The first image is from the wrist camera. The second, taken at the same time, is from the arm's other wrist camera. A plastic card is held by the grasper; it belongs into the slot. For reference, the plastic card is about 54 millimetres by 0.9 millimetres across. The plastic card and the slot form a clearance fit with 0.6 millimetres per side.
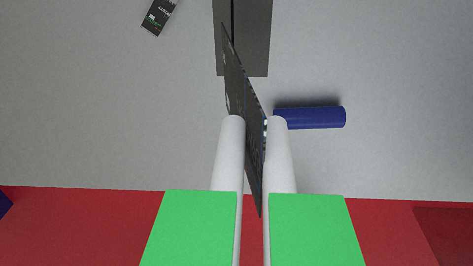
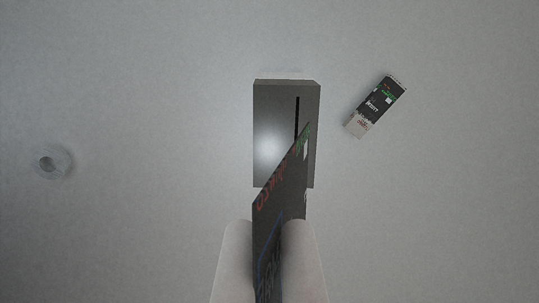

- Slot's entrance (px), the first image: (232, 35)
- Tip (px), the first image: (224, 67)
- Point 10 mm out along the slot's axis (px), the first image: (231, 40)
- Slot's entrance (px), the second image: (296, 137)
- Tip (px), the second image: (306, 175)
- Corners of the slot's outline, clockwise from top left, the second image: (296, 97), (299, 97), (295, 175), (292, 174)
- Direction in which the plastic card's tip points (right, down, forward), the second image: [0.26, -0.29, 0.92]
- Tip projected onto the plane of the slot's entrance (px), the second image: (296, 140)
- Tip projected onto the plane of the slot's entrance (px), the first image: (231, 32)
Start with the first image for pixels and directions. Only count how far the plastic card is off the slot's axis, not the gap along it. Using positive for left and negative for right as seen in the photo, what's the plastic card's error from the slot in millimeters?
+1.1 mm
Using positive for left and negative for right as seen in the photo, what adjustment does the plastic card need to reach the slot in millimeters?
-1.1 mm
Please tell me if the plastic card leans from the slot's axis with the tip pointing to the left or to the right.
Left
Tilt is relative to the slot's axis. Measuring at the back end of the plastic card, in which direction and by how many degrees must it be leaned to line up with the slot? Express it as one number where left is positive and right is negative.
+15°
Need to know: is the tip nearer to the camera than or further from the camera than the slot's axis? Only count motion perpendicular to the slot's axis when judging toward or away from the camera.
Nearer
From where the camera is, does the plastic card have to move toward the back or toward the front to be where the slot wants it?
back
